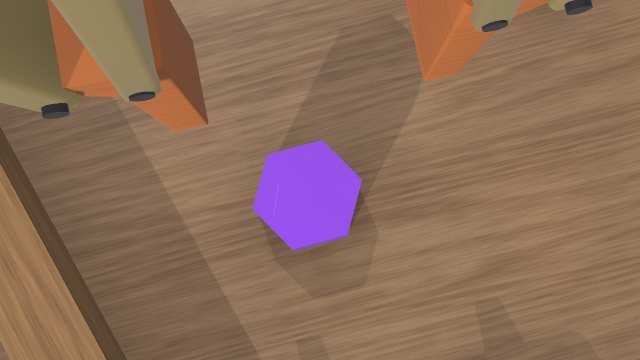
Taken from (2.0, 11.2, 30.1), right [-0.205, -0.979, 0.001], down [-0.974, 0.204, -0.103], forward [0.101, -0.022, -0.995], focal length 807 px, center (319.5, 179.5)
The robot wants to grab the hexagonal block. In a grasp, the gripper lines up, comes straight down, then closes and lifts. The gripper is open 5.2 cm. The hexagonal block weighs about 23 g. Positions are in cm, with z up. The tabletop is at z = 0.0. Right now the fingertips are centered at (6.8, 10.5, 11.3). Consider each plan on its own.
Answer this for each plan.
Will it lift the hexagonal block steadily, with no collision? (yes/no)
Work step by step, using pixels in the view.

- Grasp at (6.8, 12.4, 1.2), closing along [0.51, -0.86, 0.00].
Open fingertips: (205, 188) and (311, 92)
Their height above the table: 1.2 cm
Way in: clear.
The fingers overlap it by 1.4 cm from their tips.
They meet a corner or a slope.
That's too steep for friction to hold.
Answer: no

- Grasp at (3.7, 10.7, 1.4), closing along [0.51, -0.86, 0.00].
Open fingertips: (268, 264) and (376, 165)
Their height above the table: 1.4 cm
Way in: clear.
The fingers overlap it by 1.1 cm from their tips.
Width at the pads: 3.3 cm
Once gripped, the pads press on it head-on.
Weight: about 23 g
Center of mass: (307, 197), 0.8 cm horizontally from the middle of where it's gripped
The pads can hold that.
Answer: yes

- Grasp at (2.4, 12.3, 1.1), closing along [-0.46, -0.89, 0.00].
Open fingertips: (218, 239) and (358, 279)
Their height above the table: 1.1 cm
Way in: clear.
The fingers overlap it by 1.5 cm from their tips.
They only catch its edge, so the first finger pushes it aside.
Answer: no

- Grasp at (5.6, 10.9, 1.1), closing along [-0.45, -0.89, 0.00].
Open fingertips: (239, 143) and (377, 180)
Their height above the table: 1.1 cm
Way in: clear.
The fingers overlap it by 1.5 cm from their tips.
Width at the pads: 3.3 cm
Once gripped, the pads press on it head-on.
Weight: about 23 g
Center of mass: (307, 197), 1.1 cm horizontally from the middle of where it's gripped
The pads can hold that.
Answer: yes

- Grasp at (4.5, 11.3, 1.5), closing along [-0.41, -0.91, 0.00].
Open fingertips: (229, 179) and (372, 209)
Their height above the table: 1.5 cm
Way in: clear.
The fingers overlap it by 1.0 cm from their tips.
Width at the pads: 3.3 cm
Once gripped, the pads press on it head-on.
Weight: about 23 g
Center of mass: (307, 197), 0.0 cm horizontally from the middle of where it's gripped
The pads can hold that.
Answer: yes

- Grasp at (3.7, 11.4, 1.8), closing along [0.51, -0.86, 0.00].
Open fingertips: (247, 267) and (357, 167)
Their height above the table: 1.8 cm
Way in: clear.
The fingers overlap it by 0.8 cm from their tips.
Width at the pads: 3.4 cm
Once gripped, the pads press on it head-on.
Weight: about 23 g
Center of mass: (307, 197), 0.4 cm horizontally from the middle of where it's gripped
The pads can hold that.
Answer: yes
